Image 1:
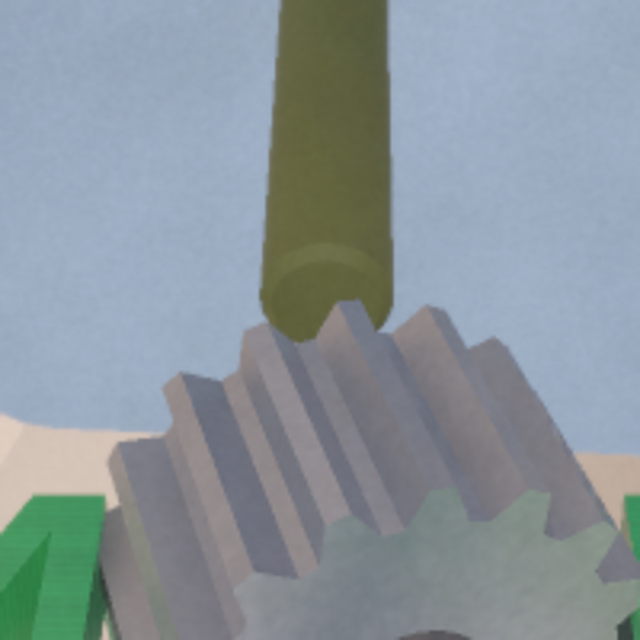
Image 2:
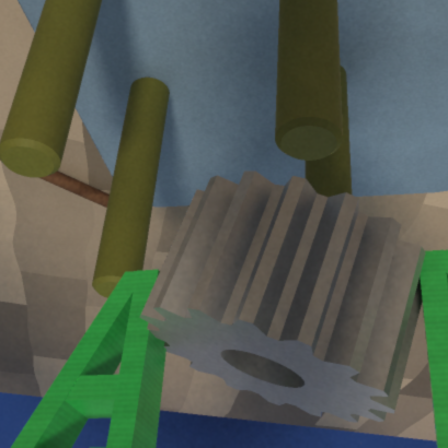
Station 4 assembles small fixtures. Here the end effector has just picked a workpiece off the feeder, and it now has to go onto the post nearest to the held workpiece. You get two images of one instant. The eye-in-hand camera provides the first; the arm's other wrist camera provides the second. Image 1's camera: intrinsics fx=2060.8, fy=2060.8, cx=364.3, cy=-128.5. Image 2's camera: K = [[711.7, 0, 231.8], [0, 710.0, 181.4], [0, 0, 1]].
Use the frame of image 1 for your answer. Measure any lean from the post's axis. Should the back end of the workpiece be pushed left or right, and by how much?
Left, 18°
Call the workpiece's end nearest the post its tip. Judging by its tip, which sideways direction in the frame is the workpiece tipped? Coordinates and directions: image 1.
Left
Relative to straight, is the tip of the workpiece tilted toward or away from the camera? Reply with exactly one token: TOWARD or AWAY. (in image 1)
AWAY
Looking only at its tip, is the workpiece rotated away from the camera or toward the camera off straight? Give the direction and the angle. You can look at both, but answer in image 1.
Away from the camera, 3°
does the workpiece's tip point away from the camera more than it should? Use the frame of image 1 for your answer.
yes
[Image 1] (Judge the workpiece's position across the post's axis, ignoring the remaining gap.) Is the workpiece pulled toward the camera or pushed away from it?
pushed
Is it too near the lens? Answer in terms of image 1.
No
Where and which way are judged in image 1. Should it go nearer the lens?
Yes
